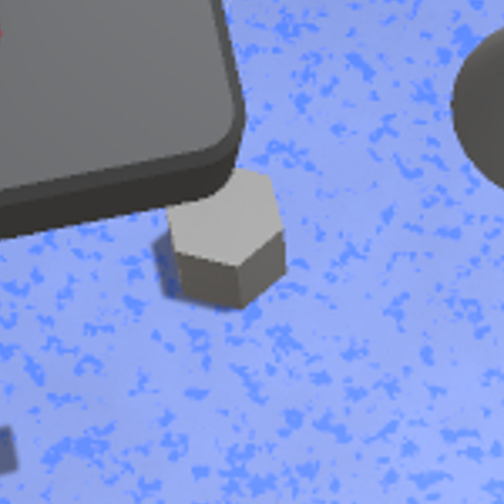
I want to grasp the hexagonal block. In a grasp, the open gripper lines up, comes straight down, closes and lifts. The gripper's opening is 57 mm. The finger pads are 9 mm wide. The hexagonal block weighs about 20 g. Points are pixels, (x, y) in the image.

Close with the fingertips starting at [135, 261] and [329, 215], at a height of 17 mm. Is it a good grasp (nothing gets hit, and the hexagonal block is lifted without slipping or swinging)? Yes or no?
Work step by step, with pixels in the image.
Way in: clear.
The fingers overlap it by 9 mm from their tips.
Width at the pads: 30 mm
Once gripped, the pads press on it head-on.
Weight: about 20 g
Center of mass: [226, 236], 4 mm horizontally from the middle of where it's gripped
The pads can hold that.
Answer: Yes
